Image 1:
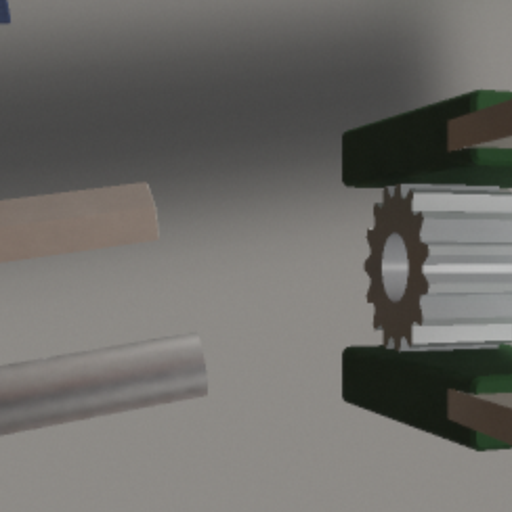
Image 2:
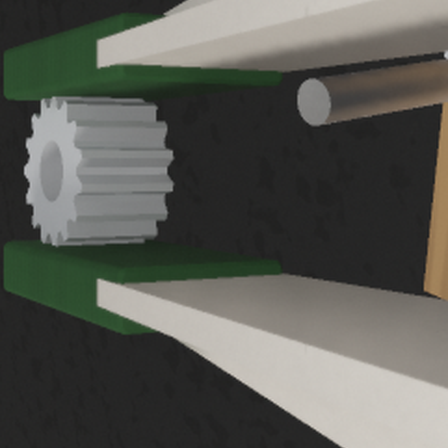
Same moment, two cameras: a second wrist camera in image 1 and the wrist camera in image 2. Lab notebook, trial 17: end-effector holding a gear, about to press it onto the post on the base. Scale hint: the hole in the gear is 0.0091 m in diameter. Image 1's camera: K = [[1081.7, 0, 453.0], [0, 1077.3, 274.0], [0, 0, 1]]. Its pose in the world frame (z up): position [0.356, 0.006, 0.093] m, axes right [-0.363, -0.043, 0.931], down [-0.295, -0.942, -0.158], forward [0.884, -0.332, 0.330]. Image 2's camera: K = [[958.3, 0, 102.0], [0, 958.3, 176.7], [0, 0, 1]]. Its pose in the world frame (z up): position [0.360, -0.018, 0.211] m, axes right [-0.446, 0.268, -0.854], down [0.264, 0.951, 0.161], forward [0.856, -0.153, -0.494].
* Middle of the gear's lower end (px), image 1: (394, 267)
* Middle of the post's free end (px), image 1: (201, 363)
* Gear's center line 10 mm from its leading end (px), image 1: (463, 267)
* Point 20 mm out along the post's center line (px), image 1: (369, 332)
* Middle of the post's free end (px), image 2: (313, 102)
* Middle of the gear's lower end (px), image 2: (137, 170)
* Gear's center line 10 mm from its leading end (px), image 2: (78, 170)
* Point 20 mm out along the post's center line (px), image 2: (212, 118)
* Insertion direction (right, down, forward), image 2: [0.85, -0.16, 0.49]
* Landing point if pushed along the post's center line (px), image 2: (273, 144)
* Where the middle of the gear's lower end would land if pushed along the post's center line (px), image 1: (182, 302)
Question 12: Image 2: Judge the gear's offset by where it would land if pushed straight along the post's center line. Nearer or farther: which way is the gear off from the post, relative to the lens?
Farther
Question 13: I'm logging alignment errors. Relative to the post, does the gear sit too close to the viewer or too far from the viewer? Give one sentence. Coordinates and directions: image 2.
It sits too far from the viewer.
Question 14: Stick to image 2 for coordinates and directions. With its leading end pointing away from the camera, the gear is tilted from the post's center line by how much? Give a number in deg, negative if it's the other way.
-5
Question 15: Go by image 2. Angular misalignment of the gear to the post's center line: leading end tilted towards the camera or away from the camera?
Towards
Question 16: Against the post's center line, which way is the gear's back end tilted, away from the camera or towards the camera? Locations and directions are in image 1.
Away
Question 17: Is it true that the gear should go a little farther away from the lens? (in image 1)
No
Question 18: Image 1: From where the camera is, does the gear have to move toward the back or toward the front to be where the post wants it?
front
